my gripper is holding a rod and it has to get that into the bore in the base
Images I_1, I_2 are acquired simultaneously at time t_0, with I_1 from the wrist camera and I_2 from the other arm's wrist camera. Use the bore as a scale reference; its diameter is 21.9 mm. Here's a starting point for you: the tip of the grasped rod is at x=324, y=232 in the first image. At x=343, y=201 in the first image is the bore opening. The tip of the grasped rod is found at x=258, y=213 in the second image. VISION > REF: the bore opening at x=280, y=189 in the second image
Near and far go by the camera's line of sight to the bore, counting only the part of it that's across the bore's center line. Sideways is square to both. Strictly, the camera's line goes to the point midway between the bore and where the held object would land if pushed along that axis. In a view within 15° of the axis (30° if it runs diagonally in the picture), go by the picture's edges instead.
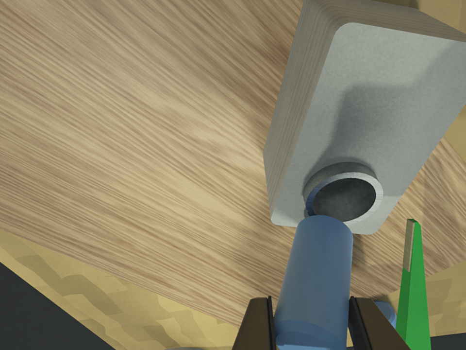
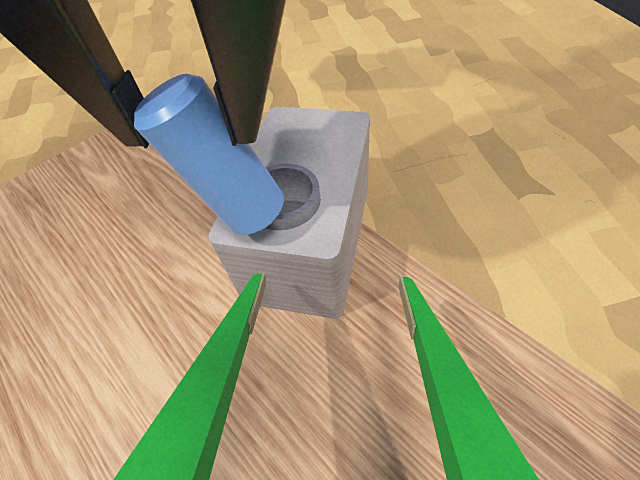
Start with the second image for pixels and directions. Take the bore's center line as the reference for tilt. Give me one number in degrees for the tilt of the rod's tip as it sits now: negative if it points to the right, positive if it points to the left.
-18°
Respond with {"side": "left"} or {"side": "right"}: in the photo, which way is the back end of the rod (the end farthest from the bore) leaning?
{"side": "left"}
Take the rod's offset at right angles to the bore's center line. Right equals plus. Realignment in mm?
9.1 mm
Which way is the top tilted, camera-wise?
Away from the camera.
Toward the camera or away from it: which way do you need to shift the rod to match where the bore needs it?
Away
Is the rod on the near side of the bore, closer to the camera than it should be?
Yes
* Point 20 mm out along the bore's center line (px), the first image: x=361, y=248
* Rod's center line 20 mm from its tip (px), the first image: x=317, y=276
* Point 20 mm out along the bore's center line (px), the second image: x=270, y=143
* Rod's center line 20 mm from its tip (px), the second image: x=222, y=168
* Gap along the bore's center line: 2.8 mm
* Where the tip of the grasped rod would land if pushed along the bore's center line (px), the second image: x=260, y=219
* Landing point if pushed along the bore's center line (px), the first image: x=322, y=226
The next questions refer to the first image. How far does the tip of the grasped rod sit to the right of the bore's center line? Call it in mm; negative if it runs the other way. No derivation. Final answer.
-9.8
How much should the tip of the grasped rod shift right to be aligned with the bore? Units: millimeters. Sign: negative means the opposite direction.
9.8
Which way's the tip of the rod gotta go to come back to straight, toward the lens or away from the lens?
Toward
